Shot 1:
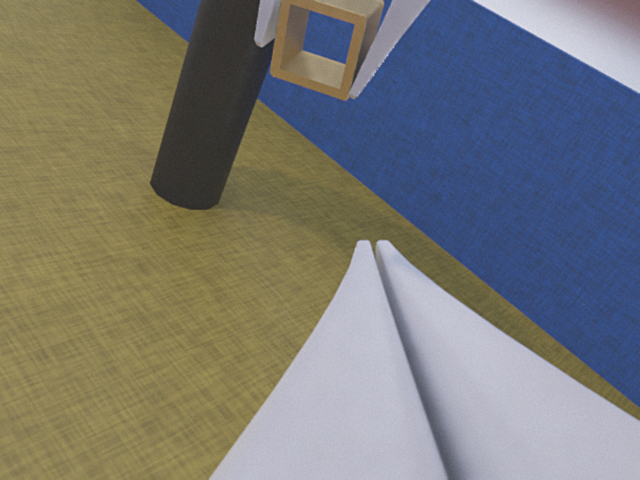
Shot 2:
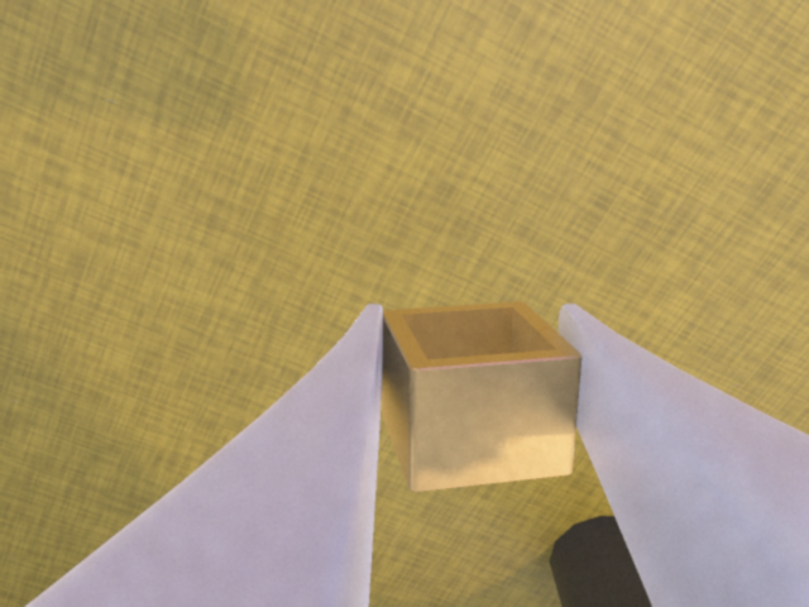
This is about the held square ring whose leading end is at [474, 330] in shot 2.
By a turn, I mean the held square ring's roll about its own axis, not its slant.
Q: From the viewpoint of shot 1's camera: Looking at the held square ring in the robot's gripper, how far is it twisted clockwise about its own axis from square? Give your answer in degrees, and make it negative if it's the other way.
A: -11
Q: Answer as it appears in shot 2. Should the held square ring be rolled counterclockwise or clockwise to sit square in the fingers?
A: clockwise
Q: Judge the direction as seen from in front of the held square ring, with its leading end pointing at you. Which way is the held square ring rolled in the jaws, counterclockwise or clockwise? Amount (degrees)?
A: counterclockwise, 11°
